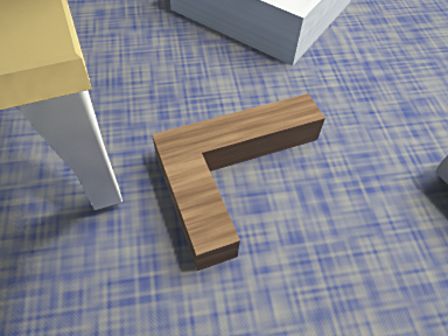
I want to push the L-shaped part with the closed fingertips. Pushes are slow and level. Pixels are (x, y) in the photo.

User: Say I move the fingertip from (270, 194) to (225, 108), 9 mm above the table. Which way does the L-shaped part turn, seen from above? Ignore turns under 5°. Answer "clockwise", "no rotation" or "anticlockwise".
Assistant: anticlockwise
